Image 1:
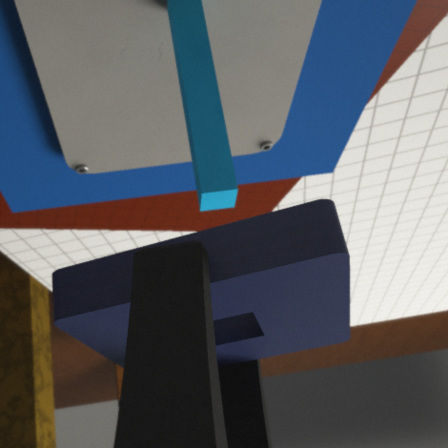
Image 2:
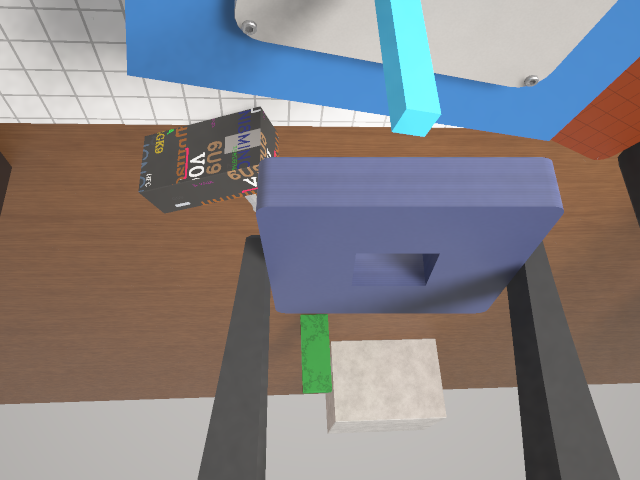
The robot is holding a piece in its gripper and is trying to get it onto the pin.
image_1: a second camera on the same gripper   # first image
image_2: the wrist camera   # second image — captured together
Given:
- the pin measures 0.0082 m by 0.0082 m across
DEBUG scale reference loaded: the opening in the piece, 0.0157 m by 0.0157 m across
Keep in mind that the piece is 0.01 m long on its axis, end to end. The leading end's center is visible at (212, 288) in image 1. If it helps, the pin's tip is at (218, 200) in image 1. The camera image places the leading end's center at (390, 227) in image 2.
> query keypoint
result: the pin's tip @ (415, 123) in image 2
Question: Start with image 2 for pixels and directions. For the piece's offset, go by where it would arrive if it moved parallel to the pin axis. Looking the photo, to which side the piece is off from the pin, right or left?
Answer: Left
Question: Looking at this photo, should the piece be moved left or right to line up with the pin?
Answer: It should be moved right.
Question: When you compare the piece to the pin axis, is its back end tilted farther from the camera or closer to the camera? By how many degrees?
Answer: closer, 1°
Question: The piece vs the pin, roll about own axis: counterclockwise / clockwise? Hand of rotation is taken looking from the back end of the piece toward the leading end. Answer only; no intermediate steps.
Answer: counterclockwise
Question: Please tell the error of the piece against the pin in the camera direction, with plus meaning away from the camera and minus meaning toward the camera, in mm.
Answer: +1.7 mm
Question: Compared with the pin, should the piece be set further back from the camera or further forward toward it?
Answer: Further forward
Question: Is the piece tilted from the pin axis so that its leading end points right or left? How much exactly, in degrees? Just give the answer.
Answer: right, 2°
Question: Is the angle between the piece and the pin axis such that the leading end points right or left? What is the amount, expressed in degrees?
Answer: right, 2°
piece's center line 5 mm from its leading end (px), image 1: (216, 310)
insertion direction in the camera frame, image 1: [-0.10, -0.93, 0.34]
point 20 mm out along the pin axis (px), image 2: (428, 201)
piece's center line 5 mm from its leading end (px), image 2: (391, 249)
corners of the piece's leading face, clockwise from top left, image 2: (257, 156), (557, 156), (479, 275), (277, 275)
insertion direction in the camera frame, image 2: [-0.05, -0.90, 0.44]
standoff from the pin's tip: 24.0 mm
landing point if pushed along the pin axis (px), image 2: (379, 134)
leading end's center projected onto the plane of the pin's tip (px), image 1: (196, 188)
